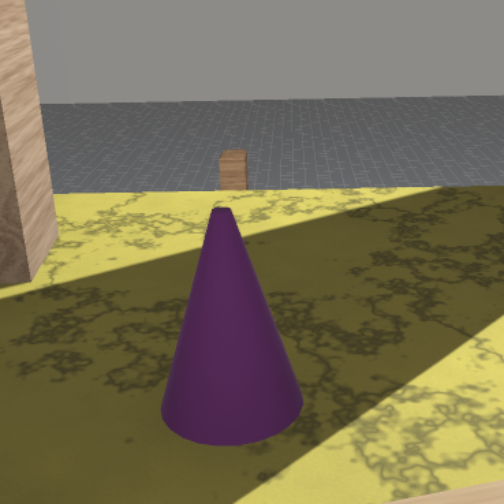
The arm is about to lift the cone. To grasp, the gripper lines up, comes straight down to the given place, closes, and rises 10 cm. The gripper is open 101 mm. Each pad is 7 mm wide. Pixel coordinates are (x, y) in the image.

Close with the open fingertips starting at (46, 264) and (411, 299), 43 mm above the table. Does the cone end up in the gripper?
No.
